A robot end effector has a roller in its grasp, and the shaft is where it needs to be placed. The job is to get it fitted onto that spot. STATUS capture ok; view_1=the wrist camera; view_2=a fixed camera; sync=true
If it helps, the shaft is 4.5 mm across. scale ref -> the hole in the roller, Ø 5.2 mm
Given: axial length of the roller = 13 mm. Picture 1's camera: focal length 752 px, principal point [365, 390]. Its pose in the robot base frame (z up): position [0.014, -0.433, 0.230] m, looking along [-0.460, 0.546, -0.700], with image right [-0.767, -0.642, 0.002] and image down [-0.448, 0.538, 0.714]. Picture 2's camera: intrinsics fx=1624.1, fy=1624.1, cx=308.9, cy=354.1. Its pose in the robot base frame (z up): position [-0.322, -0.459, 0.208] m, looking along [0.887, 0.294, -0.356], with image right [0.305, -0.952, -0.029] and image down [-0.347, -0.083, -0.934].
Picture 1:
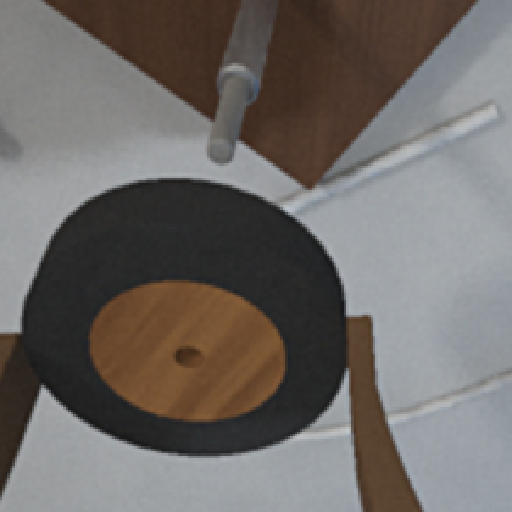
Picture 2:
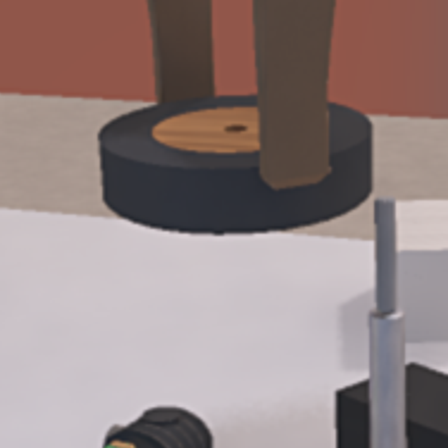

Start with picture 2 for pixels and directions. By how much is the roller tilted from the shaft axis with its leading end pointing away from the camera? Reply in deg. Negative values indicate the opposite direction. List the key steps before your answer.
Leading end at [238, 192]
10 mm back along its center line: [236, 145]
If it were straight, that would be at [236, 144]
The difference has a component of 0.5 px towards the camera
At about 1.17 px/mm, that's 0.5 / 1.17 = 0.4 mm
Its tail end leans asin(0.4 / 10) = 2° that way, so its leading end points away from the camera
Answer: 2
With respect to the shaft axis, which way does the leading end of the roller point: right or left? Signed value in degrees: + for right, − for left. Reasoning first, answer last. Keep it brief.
Leading end at [238, 192]
10 mm back along its center line: [236, 145]
If it were straight, that would be at [236, 144]
The difference has a component of 0.1 px right
At about 4.94 px/mm, that's 0.1 / 4.94 = 0.0 mm
Its tail end leans asin(0.0 / 10) = 0° that way
Answer: 0
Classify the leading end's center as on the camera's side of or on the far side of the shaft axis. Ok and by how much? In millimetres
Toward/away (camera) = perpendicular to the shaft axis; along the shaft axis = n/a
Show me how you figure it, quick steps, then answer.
Picture 2: leading end at [238, 192], shaft at [385, 198]
Picture 1: leading end at [198, 307], shaft at [219, 153]
Let g be the gap along the axis, d the offset away from picture 2's camera, and s the offset to the right in picture 2
s ≈ -30.2 mm
In picture 2 it looks 1.7 mm out along the axis: 0.96 g + 0.27 d + 0.01 s = 1.7
In picture 1 it looks 3.5 mm across the axis (right is positive): -1.0 d + 0.01 s = 3.5
Solving: g = 3.2 mm, d = -3.8 mm
Answer: Camera's side, 3.8 mm
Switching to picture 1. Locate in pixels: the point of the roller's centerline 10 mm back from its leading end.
[191, 344]
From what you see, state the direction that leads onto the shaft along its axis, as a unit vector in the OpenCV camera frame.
[0.00, -0.71, 0.70]
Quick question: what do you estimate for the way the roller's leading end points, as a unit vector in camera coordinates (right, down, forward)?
[-0.04, -0.72, 0.69]
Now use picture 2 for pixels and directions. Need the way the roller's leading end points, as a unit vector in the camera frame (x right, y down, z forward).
[0.03, 0.92, 0.39]
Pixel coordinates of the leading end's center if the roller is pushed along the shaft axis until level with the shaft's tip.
[239, 207]
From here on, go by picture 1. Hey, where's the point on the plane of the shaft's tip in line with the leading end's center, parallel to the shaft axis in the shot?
[200, 297]
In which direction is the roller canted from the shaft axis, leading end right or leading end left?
Left
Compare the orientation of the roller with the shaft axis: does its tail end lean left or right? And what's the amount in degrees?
Right, 2°
